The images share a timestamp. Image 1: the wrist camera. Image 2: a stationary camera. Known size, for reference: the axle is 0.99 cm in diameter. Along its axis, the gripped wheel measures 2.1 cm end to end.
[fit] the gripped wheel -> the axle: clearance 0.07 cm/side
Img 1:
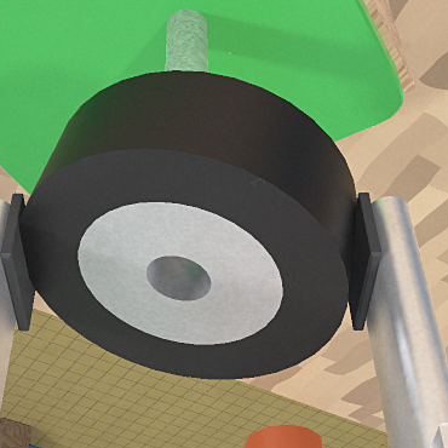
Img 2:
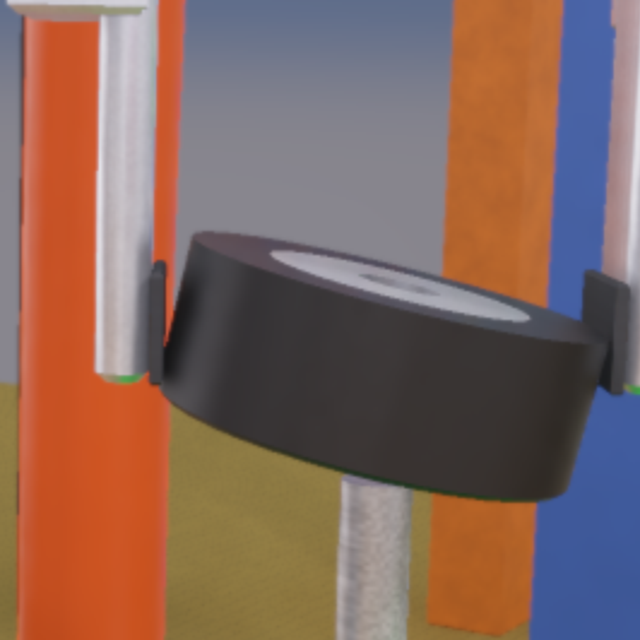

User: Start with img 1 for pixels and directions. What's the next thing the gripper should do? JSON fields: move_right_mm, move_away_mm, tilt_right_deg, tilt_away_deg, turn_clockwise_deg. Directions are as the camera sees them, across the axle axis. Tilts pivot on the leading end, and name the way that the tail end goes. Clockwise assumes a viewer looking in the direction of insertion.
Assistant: {"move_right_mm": -3.1, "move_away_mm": 6.2, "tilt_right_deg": 12, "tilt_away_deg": 2, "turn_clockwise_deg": 0}

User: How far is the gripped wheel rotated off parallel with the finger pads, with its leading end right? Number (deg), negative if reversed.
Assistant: 12.1
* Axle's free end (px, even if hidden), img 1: x=186, y=192
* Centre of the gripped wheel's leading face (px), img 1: x=203, y=195
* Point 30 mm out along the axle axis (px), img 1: x=186, y=315
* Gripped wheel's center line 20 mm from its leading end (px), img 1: x=179, y=274
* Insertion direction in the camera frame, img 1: [0.00, -0.71, 0.70]
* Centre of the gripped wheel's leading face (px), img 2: x=360, y=436
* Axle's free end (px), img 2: x=376, y=479
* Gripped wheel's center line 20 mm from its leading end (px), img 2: x=398, y=291
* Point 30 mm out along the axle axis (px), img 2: x=385, y=261
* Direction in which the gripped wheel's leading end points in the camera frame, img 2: [-0.23, 0.96, 0.19]
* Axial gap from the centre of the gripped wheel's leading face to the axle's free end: 7.1 mm
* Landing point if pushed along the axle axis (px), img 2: x=358, y=488
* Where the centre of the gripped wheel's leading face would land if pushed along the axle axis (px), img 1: x=202, y=168
